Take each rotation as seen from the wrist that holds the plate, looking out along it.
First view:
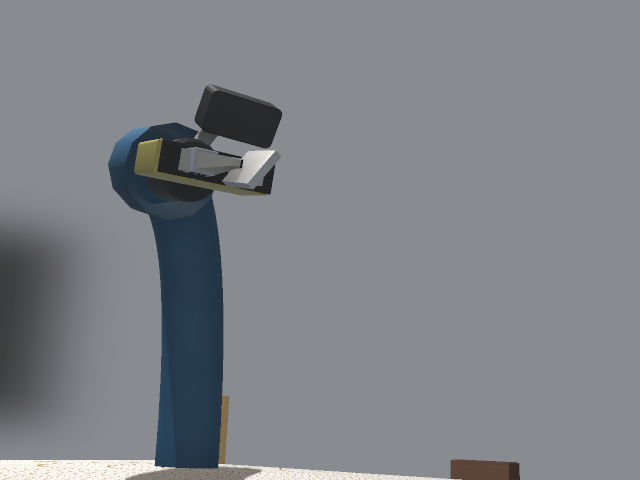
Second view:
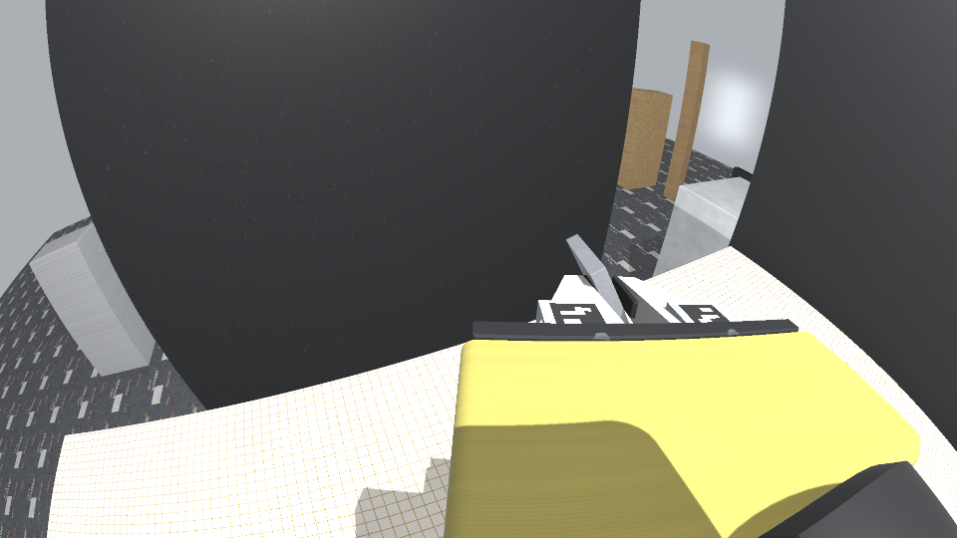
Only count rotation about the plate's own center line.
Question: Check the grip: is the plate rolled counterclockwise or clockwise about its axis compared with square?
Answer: counterclockwise
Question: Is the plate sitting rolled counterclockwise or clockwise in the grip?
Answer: counterclockwise
